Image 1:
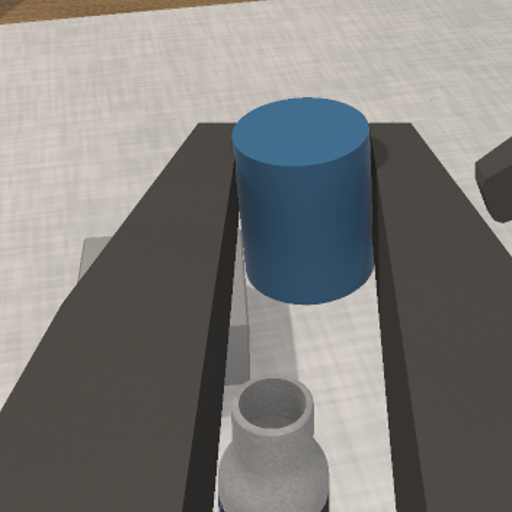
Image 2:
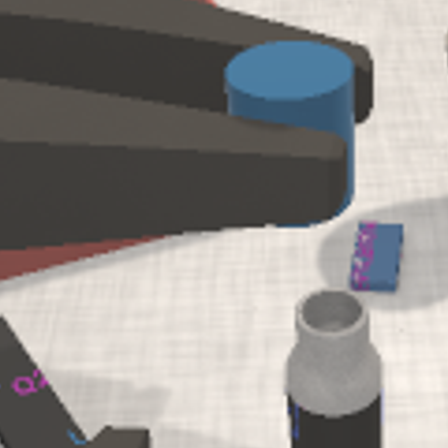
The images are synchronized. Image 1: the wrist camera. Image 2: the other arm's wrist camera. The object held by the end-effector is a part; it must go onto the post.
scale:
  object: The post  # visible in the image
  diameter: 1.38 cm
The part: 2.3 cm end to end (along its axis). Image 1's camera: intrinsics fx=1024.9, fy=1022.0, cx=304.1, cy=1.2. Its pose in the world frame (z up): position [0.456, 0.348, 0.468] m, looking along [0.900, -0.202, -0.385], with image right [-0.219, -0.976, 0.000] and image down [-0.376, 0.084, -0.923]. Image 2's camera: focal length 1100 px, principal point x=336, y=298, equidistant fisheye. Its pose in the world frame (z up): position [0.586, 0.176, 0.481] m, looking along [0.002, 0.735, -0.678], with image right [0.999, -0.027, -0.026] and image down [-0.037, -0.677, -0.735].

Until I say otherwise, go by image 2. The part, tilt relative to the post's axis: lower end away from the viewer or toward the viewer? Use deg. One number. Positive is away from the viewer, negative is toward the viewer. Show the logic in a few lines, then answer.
If it were straight, the part would be seen about 53° from end-on
It's seen about 56° from end-on
Its rear end leans 56 - 53 = 3° away from the viewer, so its lower end points toward the viewer
Answer: -3

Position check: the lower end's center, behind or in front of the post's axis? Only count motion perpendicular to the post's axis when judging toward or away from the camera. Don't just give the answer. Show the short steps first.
Image 2: lower end at x=294, y=194, post at x=331, y=310
Image 1: lower end at x=310, y=263, post at x=272, y=402
Let g be the gap along the axis, d the offset away from image 2's camera, and s the offset to the right in image 2
s ≈ -5.4 mm
In image 2 it looks 19.2 mm out along the axis: 0.73 g + 0.69 d + 0.01 s = 19.2
In image 1 it looks 6.0 mm across the axis (right is positive): -0.98 d - 0.2 s = 6.0
Solving: g = 31.1 mm, d = -5.0 mm
Answer: in front

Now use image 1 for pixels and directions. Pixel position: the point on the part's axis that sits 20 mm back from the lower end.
x=301, y=149

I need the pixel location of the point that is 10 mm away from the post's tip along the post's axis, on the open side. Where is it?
x=271, y=355

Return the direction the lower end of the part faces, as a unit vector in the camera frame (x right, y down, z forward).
[0.06, 0.92, 0.38]

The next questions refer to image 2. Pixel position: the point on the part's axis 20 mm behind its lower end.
x=290, y=87

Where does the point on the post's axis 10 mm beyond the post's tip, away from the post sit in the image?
x=329, y=270

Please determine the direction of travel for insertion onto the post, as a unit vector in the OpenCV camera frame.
[0.03, 0.74, 0.68]

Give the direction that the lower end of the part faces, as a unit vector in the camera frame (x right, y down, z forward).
[0.01, 0.77, 0.63]

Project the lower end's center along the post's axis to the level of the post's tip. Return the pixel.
x=303, y=331

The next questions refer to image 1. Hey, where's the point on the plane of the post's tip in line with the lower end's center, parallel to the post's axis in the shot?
x=309, y=421

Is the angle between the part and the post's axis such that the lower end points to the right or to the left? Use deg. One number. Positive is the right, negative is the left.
3

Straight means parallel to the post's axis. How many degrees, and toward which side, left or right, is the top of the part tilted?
3 degrees, left
